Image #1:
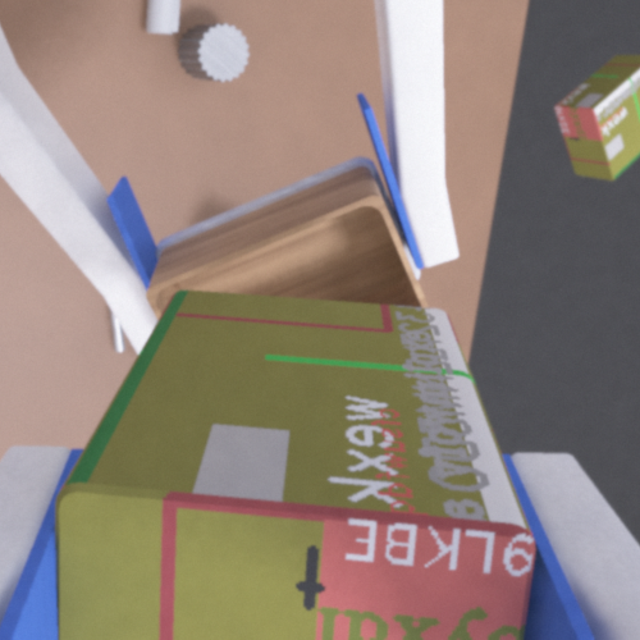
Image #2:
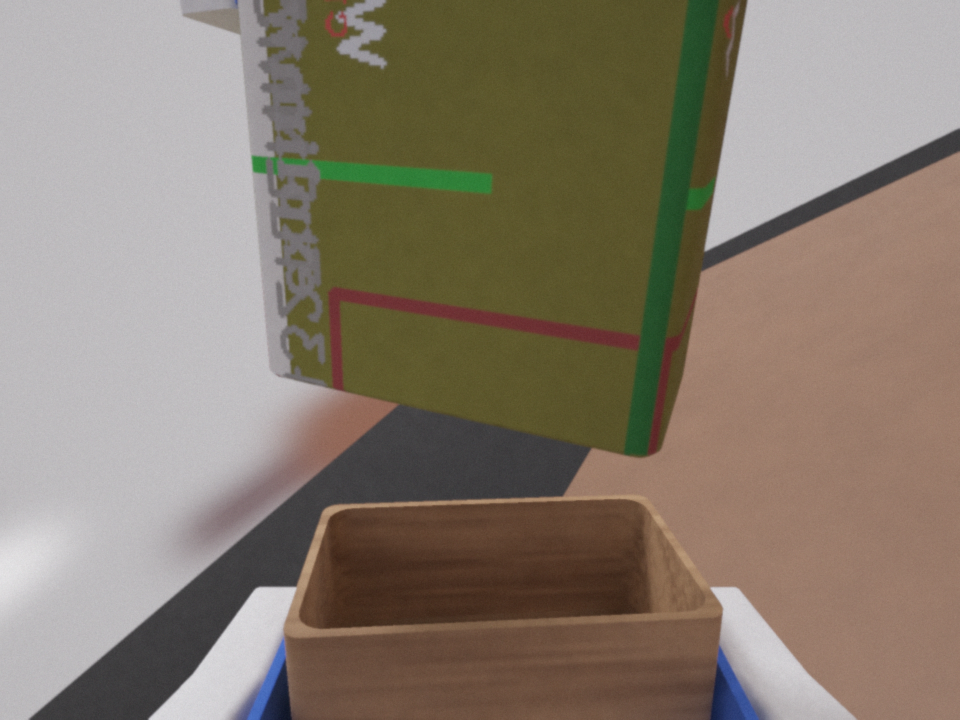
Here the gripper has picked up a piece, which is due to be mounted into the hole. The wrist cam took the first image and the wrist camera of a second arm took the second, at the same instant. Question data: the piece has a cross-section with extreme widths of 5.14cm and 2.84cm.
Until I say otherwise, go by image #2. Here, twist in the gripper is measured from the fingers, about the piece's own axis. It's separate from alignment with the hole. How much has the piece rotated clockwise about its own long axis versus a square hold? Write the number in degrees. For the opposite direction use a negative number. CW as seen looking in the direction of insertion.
2
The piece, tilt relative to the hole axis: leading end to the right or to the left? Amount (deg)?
2 deg left
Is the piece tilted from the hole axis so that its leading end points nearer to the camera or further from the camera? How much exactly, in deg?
6 deg further
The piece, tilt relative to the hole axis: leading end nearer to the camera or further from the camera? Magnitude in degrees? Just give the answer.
6 deg further
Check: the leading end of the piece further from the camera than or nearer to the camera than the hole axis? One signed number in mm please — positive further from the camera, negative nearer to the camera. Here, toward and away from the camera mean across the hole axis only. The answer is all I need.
1
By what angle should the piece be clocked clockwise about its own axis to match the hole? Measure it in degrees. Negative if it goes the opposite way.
-27
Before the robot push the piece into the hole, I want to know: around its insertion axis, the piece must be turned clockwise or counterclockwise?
Counterclockwise
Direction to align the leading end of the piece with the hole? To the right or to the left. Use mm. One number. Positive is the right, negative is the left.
2
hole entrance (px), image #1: (289, 306)
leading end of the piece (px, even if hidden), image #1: (305, 369)
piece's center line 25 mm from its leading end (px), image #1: (299, 439)
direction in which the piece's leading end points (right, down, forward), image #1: [0.08, -0.20, 0.98]
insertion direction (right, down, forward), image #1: [0.01, -0.28, 0.96]
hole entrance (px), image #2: (497, 552)
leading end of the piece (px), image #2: (480, 374)
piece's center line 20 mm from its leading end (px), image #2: (487, 228)
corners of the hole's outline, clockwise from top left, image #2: (331, 508), (640, 498), (715, 610), (292, 630)
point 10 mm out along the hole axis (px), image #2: (497, 491)
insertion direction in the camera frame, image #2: [0.00, 0.96, 0.26]
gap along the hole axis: 27 mm
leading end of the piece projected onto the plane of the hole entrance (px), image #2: (480, 550)
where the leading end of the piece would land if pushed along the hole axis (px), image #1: (300, 305)
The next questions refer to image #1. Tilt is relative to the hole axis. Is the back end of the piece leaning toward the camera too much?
Yes
